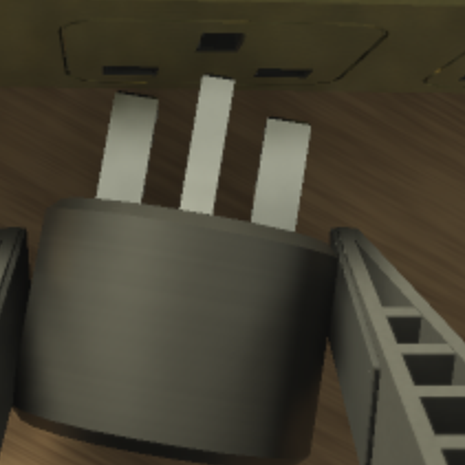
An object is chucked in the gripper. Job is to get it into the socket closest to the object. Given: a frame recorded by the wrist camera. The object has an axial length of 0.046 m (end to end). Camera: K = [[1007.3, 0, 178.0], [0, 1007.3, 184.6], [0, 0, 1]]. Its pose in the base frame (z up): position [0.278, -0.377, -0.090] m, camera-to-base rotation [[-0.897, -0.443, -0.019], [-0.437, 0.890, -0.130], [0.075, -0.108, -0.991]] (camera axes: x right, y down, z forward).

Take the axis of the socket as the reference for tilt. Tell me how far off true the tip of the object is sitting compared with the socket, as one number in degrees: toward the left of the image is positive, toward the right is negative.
-10°

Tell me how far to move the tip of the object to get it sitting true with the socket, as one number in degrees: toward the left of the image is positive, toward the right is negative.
10°

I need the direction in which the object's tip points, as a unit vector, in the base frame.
[0.28, -0.96, -0.01]

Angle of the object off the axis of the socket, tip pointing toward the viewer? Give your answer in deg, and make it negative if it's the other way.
-1

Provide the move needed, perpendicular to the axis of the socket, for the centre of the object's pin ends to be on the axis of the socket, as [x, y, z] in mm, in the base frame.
[0.3, 0.1, 1.6]

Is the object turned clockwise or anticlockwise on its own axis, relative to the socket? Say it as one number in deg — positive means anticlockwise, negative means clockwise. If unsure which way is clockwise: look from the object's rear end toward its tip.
4

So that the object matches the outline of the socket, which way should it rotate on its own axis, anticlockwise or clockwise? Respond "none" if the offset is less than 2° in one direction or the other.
Clockwise

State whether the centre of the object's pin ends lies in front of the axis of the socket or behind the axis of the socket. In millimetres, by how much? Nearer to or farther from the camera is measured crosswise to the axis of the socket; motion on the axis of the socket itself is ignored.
Behind, 1.6 mm
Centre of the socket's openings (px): x=214, y=56
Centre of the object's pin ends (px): x=215, y=94
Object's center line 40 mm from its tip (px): x=165, y=391
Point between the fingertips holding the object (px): x=178, y=275
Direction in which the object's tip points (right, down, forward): [0.17, -0.98, 0.12]
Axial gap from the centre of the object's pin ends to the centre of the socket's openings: 4.8 mm
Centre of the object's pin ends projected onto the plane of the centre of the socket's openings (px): x=215, y=59
